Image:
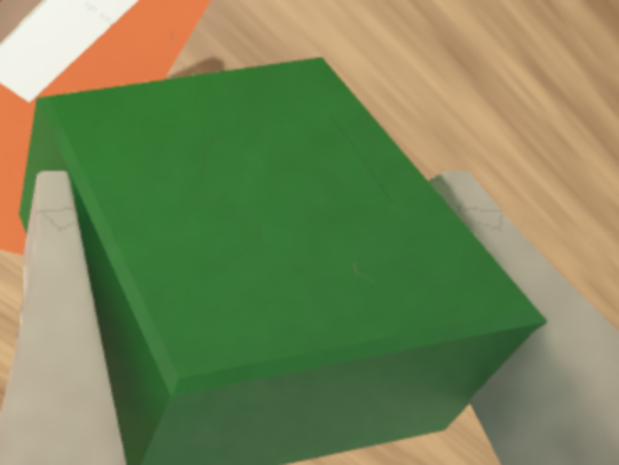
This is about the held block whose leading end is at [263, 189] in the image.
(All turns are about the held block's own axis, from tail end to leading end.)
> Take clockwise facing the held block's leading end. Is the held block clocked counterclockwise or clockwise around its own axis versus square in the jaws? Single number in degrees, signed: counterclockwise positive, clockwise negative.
+11
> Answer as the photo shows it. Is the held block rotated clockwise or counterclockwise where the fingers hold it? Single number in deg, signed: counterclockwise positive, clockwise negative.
+11
